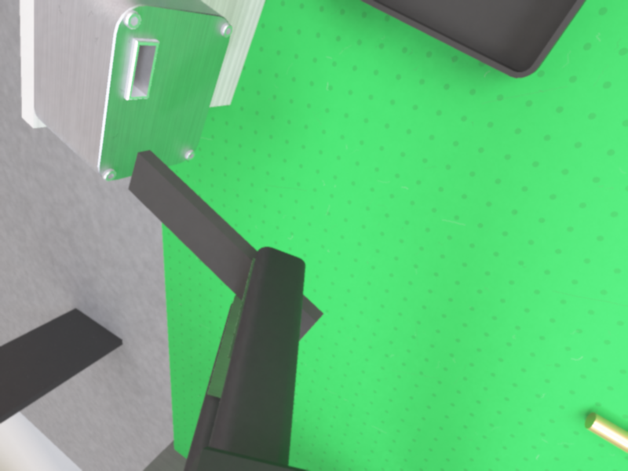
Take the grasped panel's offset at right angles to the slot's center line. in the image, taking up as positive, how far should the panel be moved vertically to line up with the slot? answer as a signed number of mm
+31.7 mm
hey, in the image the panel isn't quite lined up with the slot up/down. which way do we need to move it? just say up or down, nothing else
up
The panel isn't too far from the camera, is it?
Yes, it is.
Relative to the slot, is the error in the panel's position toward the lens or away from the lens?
Away from the lens
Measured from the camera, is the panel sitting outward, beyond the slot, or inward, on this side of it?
Outward
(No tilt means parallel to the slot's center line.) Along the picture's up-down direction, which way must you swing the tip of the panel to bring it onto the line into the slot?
Downward
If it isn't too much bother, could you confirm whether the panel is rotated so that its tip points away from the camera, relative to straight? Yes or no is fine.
No
